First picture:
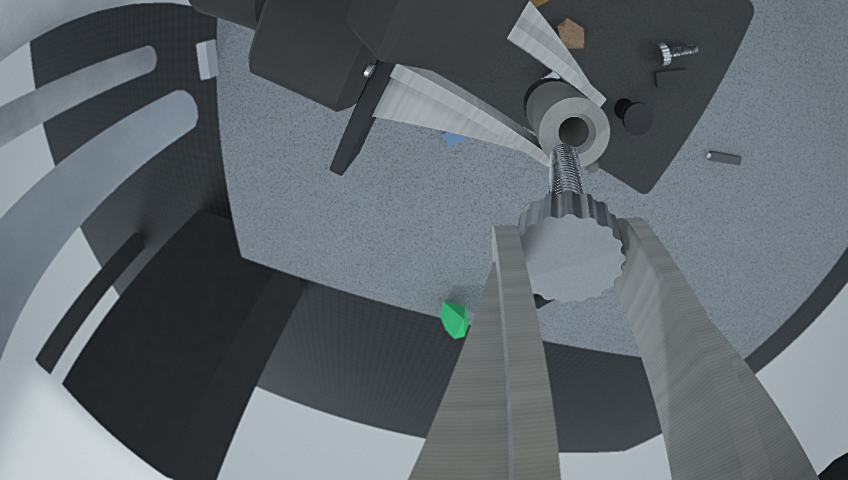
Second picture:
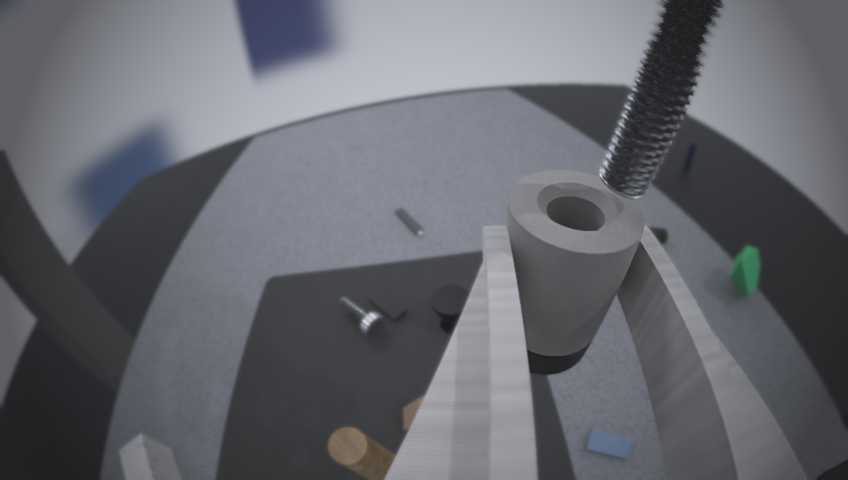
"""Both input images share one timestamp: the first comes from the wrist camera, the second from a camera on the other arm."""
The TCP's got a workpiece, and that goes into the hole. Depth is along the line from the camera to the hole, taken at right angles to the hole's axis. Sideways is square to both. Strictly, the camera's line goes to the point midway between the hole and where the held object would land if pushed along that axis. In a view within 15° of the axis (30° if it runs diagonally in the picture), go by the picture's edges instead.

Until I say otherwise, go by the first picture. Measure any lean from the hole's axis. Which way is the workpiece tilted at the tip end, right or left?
Right
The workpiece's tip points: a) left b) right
b
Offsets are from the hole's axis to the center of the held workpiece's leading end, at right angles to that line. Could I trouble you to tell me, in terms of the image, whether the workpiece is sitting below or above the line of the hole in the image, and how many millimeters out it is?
Below, 7.0 mm
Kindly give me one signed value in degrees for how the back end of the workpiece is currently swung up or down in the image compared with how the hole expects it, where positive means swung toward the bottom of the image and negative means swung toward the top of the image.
+3°
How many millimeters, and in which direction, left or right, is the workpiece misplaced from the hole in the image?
3.8 mm, left
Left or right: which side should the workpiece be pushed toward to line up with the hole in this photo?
right
